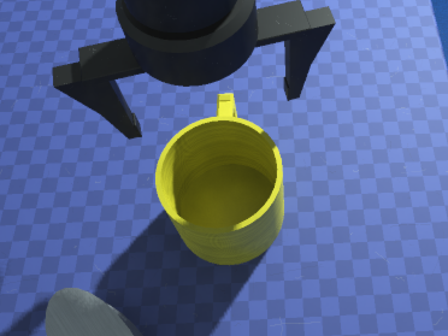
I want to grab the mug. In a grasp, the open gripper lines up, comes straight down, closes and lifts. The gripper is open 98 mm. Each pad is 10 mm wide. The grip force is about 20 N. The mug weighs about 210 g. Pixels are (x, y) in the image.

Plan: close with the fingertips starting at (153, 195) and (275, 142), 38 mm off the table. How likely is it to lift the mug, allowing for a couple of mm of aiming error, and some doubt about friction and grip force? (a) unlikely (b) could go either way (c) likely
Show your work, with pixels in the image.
Way in: clear.
The fingers overlap it by 39 mm from their tips.
Width at the pads: 75 mm
Once gripped, the pads press on it about 20° from head-on.
Weight: about 210 g
Center of mass: (226, 188), 17 mm horizontally from the middle of where it's gripped
The pads can hold that.
Answer: c
